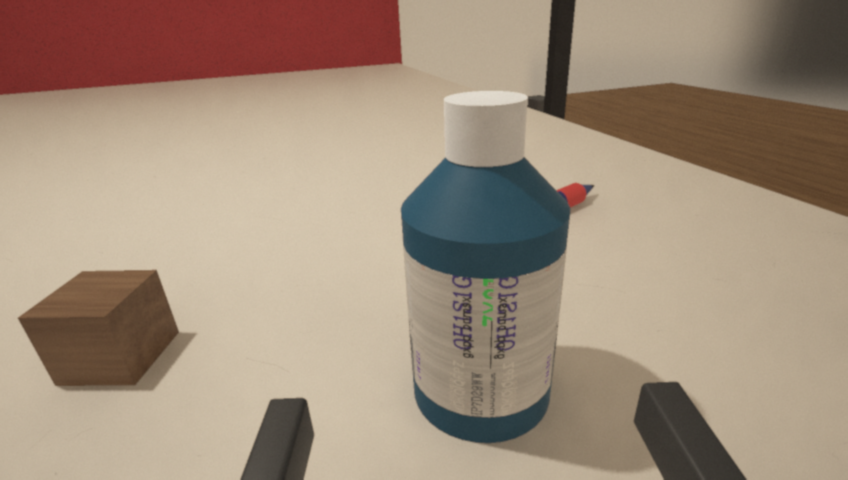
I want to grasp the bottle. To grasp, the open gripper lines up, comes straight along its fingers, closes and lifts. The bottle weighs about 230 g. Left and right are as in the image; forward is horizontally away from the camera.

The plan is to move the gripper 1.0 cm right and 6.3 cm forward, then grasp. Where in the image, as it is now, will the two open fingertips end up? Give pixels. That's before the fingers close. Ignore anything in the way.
(372, 286) and (594, 276)

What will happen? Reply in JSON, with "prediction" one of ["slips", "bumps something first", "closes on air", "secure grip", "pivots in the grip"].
{"prediction": "secure grip"}

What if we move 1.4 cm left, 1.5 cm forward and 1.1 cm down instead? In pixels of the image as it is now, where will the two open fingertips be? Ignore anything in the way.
(283, 404) and (563, 392)

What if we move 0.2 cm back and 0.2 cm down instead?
(310, 429) and (639, 415)

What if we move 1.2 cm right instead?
(355, 415) and (681, 401)
